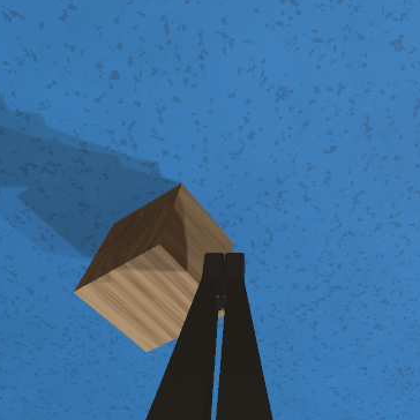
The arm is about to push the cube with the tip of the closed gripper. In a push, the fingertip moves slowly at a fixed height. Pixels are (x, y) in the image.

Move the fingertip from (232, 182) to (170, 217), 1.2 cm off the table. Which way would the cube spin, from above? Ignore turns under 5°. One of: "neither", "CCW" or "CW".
CCW
